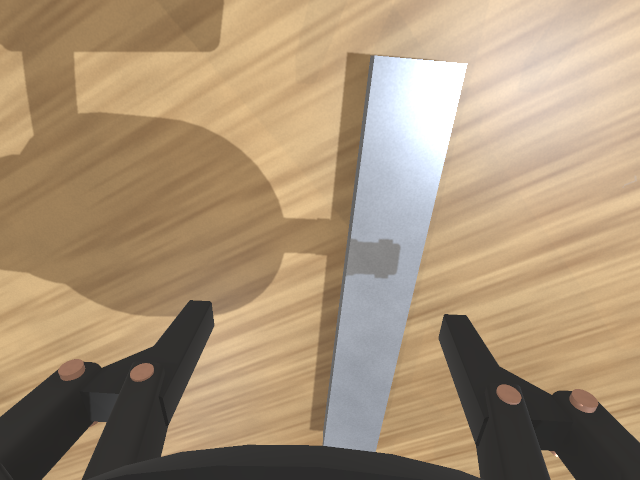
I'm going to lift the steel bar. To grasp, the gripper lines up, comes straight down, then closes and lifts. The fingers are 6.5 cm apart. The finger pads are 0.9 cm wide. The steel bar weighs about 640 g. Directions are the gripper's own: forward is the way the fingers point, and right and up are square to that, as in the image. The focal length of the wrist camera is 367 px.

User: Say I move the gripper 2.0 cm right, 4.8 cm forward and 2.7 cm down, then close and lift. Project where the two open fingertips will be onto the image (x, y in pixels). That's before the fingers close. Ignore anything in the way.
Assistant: (298, 294) and (448, 302)

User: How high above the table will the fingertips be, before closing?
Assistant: 0.5 cm

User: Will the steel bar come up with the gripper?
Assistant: Yes.
